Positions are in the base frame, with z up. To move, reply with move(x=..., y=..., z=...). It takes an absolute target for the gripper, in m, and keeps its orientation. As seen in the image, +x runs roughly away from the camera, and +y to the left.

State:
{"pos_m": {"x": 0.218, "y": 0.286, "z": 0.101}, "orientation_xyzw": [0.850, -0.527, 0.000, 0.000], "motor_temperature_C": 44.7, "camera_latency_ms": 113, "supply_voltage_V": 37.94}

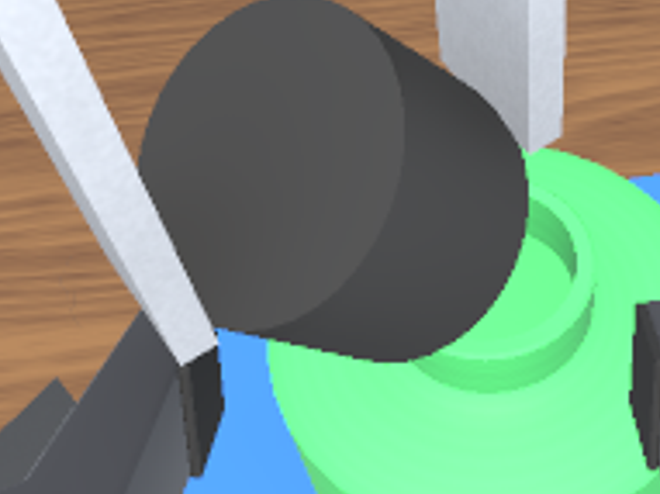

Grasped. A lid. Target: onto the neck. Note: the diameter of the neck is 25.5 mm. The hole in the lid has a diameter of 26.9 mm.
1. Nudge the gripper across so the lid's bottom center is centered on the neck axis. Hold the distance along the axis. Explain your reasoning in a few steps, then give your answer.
Now at {"x": 0.218, "y": 0.286, "z": 0.101}
Move by {"x": 0.003, "y": -0.009, "z": 0.000}
x: 0.218 + 0.003 = 0.221
y: 0.286 - 0.009 = 0.277
z: 0.101 + 0.000 = 0.101
Final answer: move(x=0.221, y=0.277, z=0.101)
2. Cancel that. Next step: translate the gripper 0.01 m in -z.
move(x=0.218, y=0.286, z=0.091)
